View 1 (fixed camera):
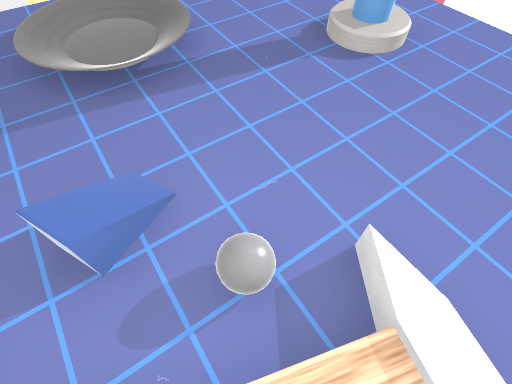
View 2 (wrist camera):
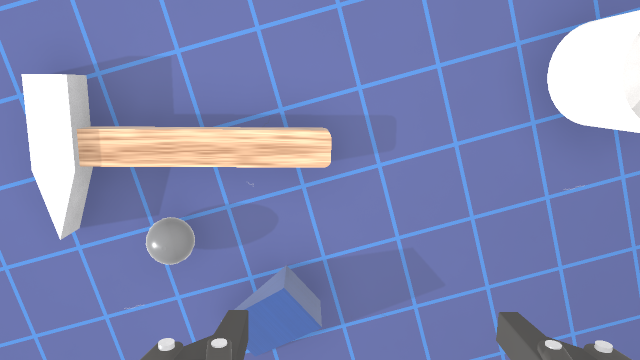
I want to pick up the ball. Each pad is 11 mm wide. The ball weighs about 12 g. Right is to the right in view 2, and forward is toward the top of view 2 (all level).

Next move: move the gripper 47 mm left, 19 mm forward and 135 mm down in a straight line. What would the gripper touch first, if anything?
Nothing
